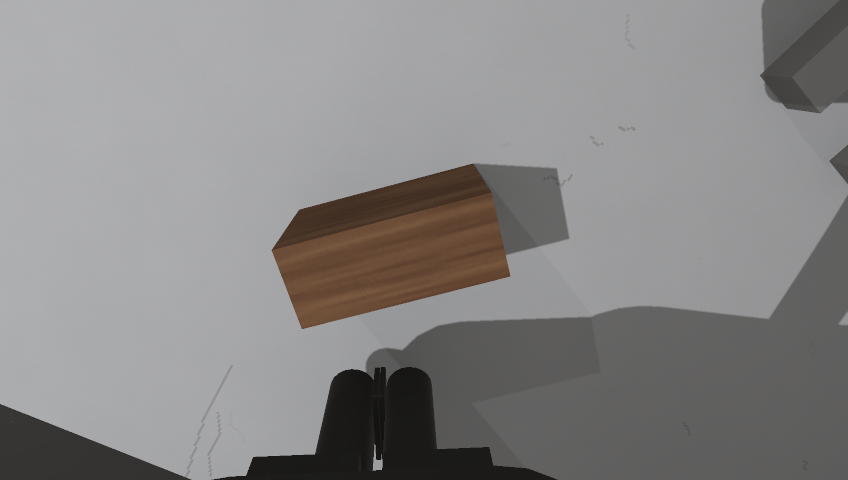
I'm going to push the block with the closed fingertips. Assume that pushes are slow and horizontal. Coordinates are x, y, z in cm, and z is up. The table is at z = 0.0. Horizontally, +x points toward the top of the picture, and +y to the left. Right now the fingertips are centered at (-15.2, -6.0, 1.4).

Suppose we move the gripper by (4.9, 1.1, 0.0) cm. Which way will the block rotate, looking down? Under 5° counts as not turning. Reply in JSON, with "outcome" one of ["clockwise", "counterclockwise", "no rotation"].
{"outcome": "clockwise"}

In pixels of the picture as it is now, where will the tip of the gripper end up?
(334, 243)

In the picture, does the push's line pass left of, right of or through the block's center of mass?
Left of it

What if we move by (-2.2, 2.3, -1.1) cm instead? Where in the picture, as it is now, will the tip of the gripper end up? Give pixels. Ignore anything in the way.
(315, 435)

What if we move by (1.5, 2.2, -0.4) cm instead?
(307, 348)
